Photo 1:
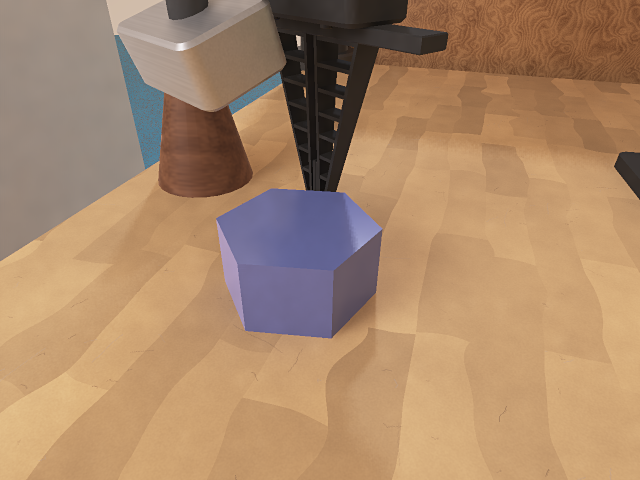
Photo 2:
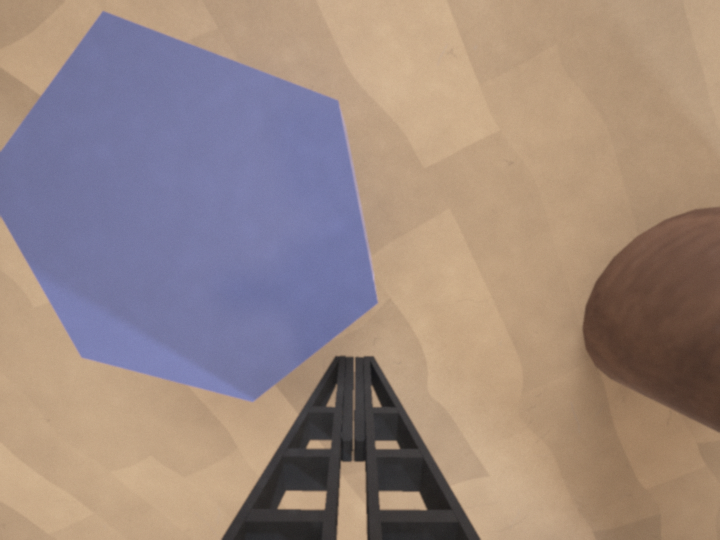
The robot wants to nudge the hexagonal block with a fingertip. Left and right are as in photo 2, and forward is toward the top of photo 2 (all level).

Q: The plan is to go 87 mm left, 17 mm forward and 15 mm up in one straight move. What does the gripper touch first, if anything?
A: The hexagonal block
